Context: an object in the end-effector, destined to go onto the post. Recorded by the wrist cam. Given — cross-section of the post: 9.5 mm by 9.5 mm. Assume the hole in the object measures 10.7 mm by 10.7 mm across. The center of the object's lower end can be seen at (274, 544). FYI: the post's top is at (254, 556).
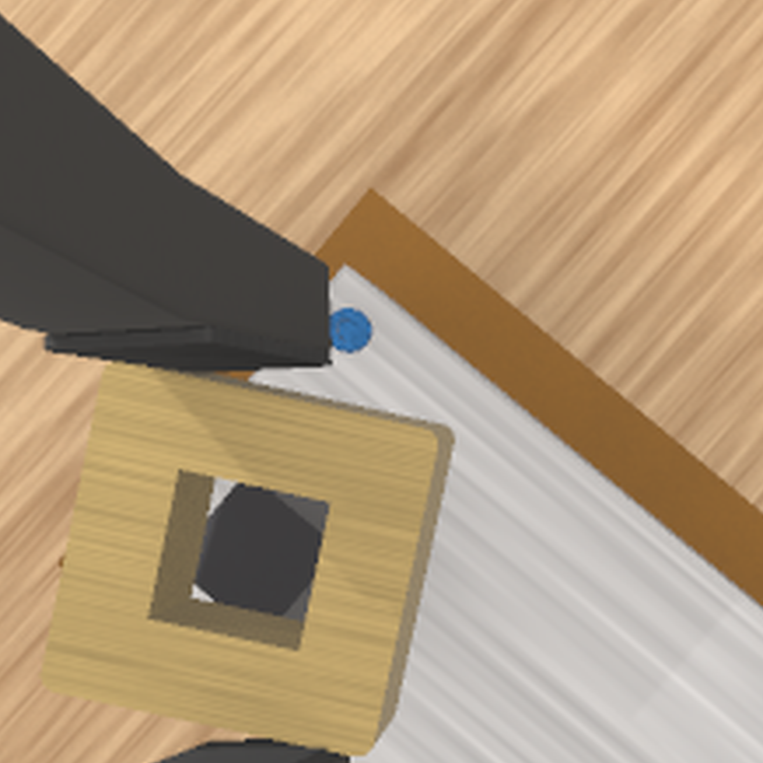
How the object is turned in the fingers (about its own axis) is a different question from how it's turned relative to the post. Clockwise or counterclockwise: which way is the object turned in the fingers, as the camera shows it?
clockwise
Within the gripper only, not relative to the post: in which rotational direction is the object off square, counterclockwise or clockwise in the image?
Clockwise
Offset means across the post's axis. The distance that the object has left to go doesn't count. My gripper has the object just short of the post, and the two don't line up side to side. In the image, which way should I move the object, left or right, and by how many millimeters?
Left, 2.5 mm
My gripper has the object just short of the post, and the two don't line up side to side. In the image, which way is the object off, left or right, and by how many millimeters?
Right, 2.5 mm
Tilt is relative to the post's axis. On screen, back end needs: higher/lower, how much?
Higher, 4°
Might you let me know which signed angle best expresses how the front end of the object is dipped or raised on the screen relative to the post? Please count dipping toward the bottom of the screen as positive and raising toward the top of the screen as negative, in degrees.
-4°
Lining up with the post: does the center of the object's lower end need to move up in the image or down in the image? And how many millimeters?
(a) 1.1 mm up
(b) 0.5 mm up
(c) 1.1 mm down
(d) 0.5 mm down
c
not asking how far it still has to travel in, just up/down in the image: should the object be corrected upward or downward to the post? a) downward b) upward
a
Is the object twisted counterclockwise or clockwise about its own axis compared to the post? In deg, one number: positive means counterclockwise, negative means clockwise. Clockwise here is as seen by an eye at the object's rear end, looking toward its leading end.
27
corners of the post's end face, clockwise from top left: (246, 471), (339, 548), (262, 641), (169, 564)
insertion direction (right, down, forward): [-0.01, 0.00, 1.00]
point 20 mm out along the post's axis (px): (180, 569)
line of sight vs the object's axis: 13 deg
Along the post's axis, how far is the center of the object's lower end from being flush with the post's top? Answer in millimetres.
Can't tell exactly when looking along the axis: about 0 to 8 mm. A look from the side would settle it.
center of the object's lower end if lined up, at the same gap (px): (241, 558)
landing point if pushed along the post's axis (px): (285, 542)
